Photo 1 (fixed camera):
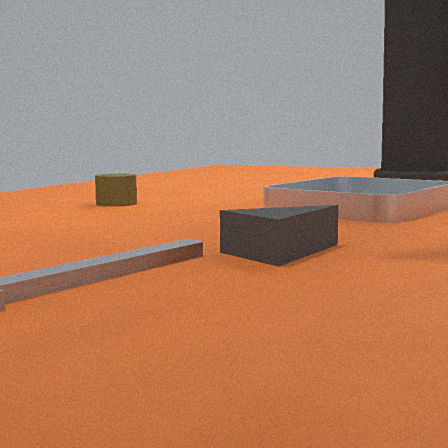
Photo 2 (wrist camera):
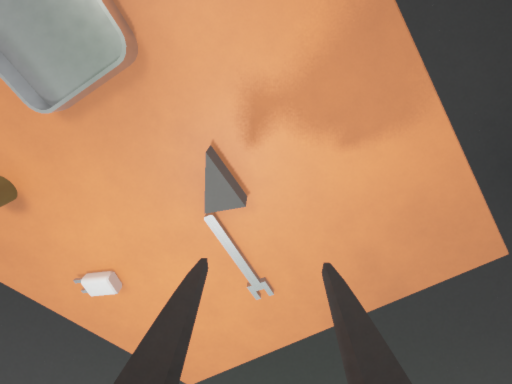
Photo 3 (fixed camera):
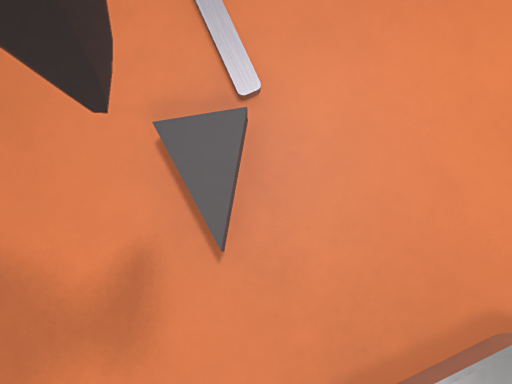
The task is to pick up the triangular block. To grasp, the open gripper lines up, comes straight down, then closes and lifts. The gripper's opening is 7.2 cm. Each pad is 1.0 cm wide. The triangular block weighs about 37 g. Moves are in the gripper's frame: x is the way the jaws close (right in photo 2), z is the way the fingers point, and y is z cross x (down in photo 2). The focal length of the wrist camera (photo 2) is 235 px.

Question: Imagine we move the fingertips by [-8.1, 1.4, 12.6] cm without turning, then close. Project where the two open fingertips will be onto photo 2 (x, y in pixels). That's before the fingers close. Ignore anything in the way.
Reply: [162, 187] and [225, 188]

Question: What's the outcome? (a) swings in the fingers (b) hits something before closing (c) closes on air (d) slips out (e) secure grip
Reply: b
